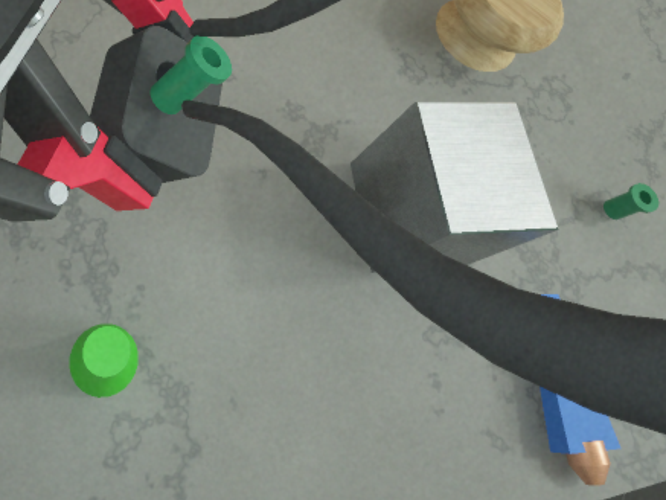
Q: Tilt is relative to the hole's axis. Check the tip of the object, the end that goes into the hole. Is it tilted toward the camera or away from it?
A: Toward the camera
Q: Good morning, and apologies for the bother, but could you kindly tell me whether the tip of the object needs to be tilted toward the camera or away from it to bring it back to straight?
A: Away
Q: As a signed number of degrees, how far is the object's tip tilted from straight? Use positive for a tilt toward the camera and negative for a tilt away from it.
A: +7°
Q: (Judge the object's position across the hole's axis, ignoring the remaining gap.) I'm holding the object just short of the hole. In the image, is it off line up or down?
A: down
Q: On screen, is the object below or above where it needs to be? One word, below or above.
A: below
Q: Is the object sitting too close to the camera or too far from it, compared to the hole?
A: Too close
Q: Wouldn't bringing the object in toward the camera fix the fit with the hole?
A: No
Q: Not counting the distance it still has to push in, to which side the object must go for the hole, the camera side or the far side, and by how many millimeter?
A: To the far side, 5.6 mm.
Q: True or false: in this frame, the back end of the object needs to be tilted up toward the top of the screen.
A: False
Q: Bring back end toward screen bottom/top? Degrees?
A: Toward screen bottom, 18°
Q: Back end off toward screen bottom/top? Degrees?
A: Toward screen top, 18°
